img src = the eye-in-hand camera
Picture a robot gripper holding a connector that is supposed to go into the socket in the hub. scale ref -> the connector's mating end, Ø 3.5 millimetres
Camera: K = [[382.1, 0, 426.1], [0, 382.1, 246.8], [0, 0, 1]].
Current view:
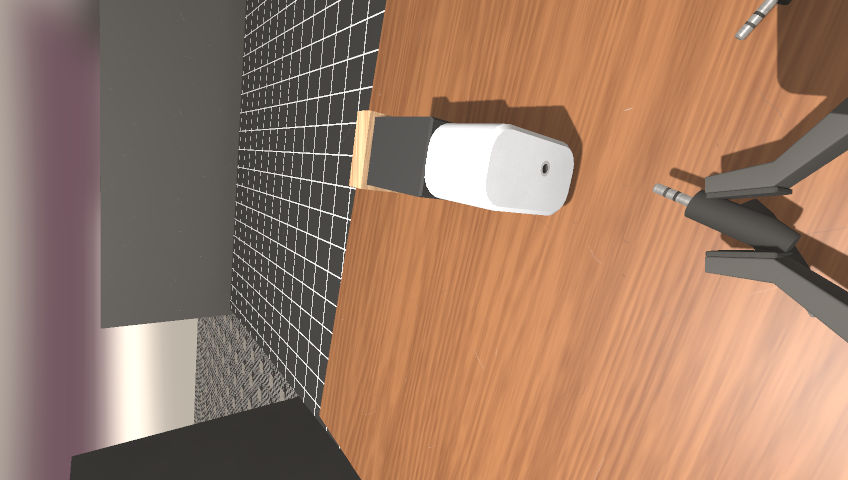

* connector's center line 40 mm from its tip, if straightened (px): (806, 205)
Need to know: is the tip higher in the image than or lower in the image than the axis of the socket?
lower
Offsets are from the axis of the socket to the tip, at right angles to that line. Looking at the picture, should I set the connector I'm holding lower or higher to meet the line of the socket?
higher
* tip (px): (654, 187)
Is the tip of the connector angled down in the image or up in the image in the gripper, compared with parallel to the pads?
up
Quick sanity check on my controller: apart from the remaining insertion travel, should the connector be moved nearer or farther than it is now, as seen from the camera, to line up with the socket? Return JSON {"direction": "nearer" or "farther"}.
{"direction": "nearer"}
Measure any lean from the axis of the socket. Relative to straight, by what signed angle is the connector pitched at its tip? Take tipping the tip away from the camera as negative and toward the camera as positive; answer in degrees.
-3.0°
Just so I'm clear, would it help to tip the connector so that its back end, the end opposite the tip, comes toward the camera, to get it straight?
No
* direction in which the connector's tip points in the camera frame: [-0.54, -0.50, 0.68]
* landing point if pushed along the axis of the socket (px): (550, 174)
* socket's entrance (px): (545, 168)
